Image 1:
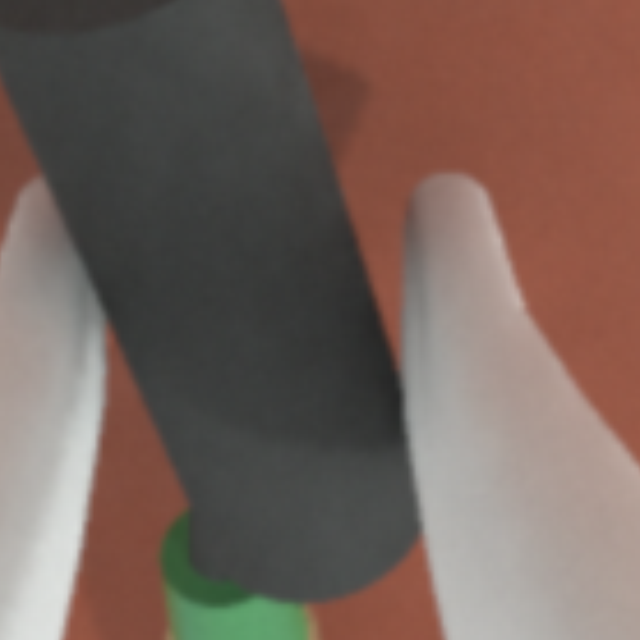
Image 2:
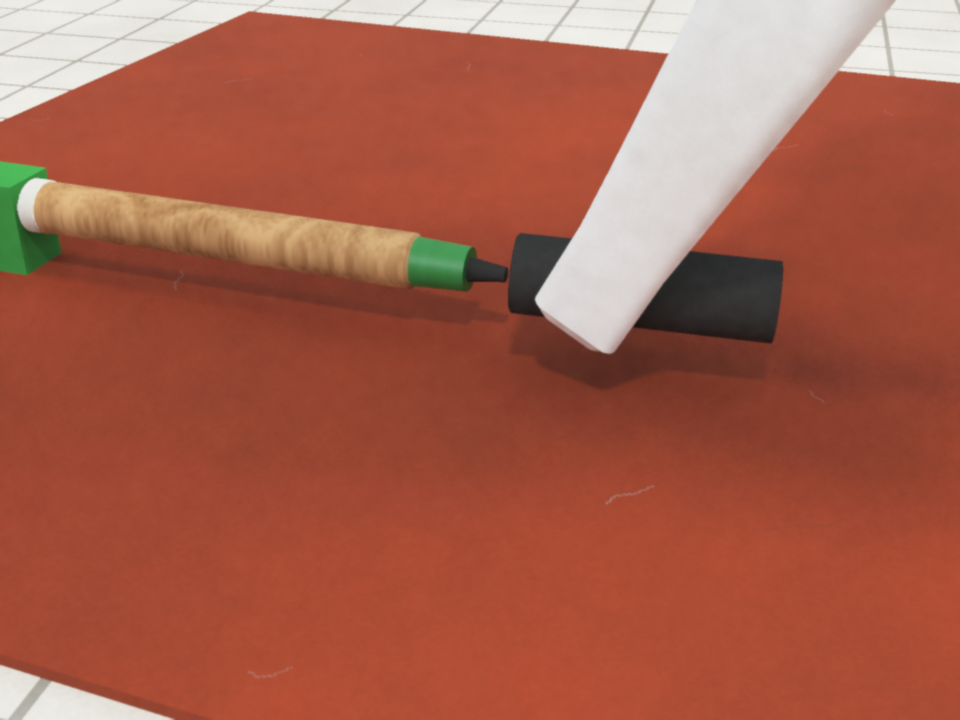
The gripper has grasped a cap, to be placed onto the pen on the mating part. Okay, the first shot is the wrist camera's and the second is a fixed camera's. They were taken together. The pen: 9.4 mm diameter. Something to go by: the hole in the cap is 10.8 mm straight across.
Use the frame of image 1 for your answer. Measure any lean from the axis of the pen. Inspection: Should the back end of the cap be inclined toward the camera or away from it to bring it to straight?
The back end should be inclined 3° toward the camera.

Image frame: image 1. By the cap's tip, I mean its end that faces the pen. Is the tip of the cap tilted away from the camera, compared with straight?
No

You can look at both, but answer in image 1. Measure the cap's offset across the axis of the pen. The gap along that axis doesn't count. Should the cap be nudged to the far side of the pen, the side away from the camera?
Yes

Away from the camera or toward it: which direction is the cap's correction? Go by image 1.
Away from the camera.

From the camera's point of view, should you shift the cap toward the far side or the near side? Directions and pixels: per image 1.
The far side

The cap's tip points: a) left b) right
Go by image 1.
b

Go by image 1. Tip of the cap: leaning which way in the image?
Right

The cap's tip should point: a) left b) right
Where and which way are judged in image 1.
a

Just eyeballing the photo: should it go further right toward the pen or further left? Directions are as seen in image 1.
It should go further left.
